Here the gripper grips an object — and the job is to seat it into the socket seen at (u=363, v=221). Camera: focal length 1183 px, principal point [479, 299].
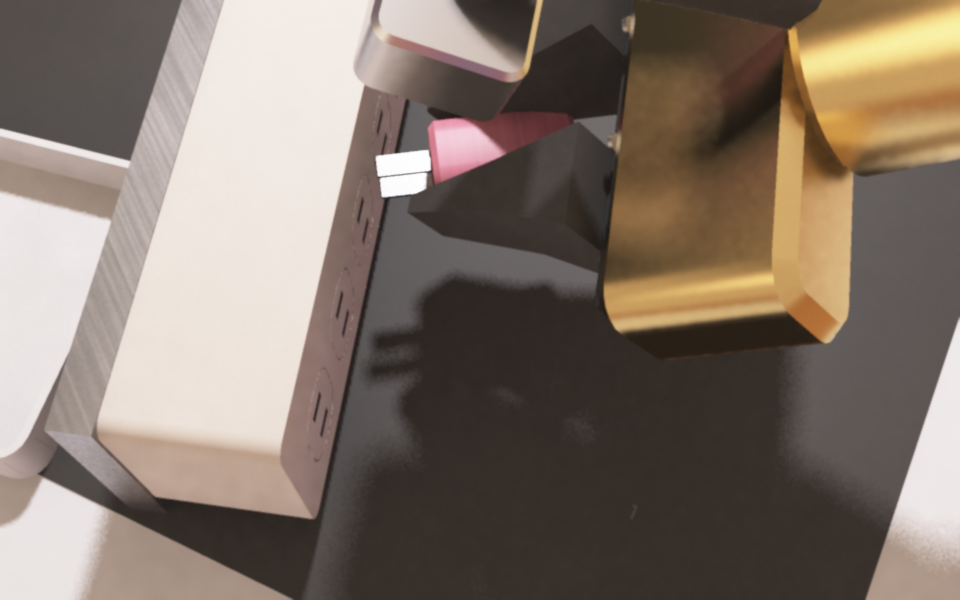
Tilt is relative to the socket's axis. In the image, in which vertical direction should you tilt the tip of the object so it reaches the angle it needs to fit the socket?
Up
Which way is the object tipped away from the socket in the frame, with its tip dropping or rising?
dropping
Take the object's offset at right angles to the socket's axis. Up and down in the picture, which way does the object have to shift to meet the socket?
Down
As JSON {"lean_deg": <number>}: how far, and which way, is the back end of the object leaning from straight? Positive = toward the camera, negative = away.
{"lean_deg": -8}
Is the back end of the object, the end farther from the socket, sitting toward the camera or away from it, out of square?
Away from it
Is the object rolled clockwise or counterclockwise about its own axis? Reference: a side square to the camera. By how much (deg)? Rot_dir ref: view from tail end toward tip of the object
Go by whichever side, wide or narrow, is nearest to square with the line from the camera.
29° clockwise
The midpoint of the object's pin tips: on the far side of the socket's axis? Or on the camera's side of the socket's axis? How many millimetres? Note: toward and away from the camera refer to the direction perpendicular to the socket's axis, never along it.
12.4 mm to the camera's side
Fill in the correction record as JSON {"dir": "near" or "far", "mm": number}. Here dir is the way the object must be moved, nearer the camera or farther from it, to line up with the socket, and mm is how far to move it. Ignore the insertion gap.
{"dir": "far", "mm": 12.4}
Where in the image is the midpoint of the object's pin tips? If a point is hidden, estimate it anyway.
[378, 178]
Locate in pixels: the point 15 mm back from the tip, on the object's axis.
[429, 172]
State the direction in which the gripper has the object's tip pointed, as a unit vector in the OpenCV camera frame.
[-0.99, 0.12, -0.04]
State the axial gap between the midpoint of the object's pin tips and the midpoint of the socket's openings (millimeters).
5.6
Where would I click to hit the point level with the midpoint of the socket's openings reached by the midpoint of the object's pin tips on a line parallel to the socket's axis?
[359, 176]
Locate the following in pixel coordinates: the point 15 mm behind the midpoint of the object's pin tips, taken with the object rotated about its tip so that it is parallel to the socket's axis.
[429, 184]
